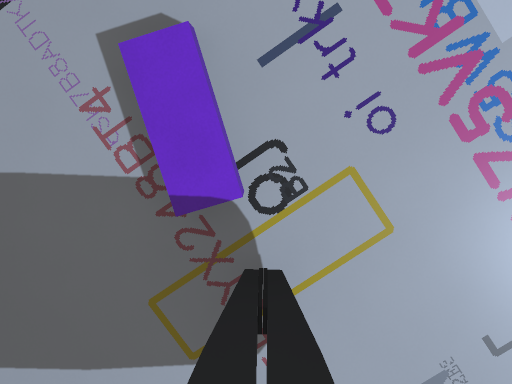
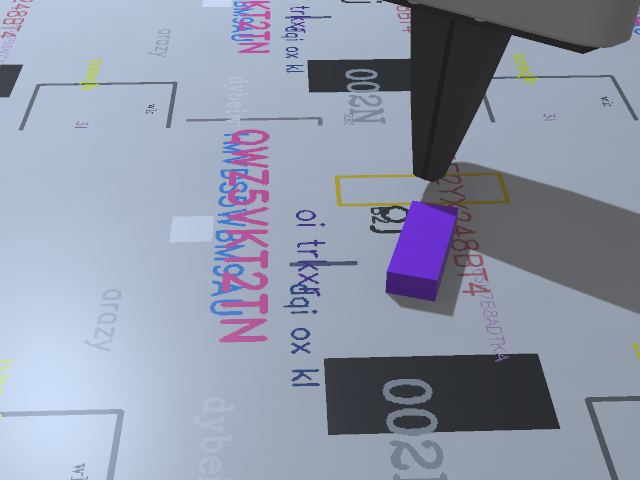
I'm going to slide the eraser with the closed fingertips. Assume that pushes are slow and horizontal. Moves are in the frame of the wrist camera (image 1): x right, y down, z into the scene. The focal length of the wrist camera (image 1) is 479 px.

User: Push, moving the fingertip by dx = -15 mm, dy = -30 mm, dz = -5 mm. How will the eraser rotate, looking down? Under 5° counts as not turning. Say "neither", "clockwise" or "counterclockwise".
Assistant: neither
